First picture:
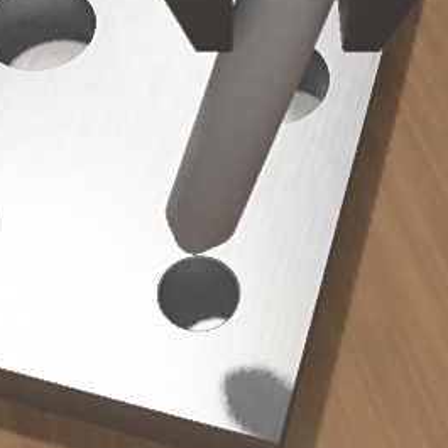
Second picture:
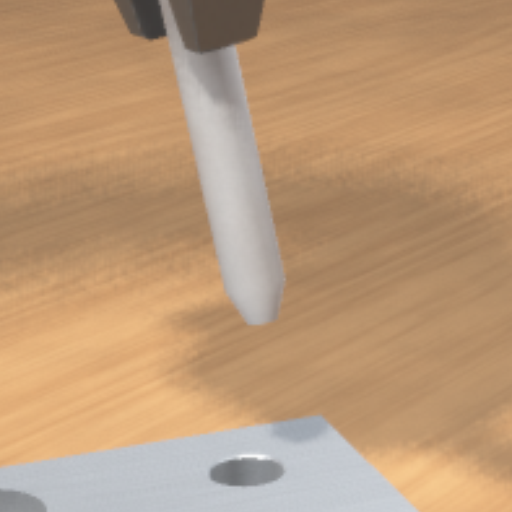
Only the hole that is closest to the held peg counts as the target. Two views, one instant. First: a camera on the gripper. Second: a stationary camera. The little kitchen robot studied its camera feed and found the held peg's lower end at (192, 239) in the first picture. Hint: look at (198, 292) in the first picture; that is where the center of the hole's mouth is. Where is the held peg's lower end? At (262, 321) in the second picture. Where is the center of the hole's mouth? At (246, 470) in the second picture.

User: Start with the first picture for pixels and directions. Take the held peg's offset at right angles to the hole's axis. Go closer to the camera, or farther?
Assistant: Farther.

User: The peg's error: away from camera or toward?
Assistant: Toward the camera.

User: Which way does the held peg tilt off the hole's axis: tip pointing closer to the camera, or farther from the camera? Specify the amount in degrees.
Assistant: Closer, 1 degree

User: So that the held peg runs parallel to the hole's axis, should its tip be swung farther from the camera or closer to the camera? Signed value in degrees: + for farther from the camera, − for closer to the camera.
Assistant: 1

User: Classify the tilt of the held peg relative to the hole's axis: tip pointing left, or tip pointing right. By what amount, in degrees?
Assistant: Left, 14 degrees
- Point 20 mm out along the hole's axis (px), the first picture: (194, 229)
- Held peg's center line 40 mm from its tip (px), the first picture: (262, 58)
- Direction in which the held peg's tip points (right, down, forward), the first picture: [-0.23, 0.63, 0.74]
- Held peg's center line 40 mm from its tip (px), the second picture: (209, 77)
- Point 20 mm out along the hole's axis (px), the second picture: (240, 360)
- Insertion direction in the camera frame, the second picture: [0.00, 0.90, 0.44]
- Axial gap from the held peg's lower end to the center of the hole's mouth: 25.7 mm
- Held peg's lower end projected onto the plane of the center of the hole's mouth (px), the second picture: (270, 463)
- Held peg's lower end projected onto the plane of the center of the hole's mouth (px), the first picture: (197, 320)

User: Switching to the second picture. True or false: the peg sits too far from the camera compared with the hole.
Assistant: True
